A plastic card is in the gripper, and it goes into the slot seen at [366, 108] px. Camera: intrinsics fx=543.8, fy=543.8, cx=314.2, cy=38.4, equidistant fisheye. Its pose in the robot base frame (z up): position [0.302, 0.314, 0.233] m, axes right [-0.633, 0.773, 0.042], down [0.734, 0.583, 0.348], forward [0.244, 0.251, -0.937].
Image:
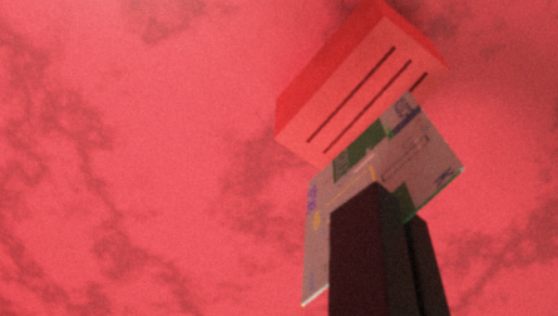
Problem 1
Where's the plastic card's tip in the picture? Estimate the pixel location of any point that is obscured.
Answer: [357, 137]
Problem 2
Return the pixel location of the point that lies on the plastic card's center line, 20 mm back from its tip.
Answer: [361, 154]
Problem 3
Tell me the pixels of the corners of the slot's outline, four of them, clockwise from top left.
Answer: [408, 59], [411, 62], [326, 153], [322, 151]
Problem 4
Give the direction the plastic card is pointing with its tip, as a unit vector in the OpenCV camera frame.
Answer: [0.01, -0.12, 0.99]
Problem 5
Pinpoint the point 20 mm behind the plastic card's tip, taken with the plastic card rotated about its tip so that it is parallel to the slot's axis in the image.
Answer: [364, 166]
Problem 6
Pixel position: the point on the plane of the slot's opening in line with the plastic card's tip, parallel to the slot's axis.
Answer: [354, 120]
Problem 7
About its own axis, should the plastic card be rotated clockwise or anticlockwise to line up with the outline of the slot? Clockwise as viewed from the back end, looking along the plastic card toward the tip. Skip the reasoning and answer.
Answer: anticlockwise
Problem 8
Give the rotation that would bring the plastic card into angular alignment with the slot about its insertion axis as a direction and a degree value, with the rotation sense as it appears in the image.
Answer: anticlockwise 6 deg
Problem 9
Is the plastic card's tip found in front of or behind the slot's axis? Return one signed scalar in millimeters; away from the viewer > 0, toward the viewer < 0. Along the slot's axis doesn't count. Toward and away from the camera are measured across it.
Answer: 4.2
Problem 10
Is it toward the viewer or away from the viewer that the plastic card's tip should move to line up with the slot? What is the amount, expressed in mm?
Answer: 4.2 mm toward
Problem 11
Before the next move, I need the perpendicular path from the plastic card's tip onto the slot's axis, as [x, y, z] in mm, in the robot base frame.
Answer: [-7.4, 0.2, 0.0]
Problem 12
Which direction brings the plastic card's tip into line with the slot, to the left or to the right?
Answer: right
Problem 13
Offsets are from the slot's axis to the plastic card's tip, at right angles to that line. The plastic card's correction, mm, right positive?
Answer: 6.1 mm
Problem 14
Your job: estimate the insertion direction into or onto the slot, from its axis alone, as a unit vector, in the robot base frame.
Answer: [0.00, 0.00, -1.00]
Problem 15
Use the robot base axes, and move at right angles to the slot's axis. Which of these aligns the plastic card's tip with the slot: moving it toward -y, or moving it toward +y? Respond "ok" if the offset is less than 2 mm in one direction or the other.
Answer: ok
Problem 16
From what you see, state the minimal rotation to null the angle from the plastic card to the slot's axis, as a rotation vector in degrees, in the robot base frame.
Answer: [-11, 9, 0]
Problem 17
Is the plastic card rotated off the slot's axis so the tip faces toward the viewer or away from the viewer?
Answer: away
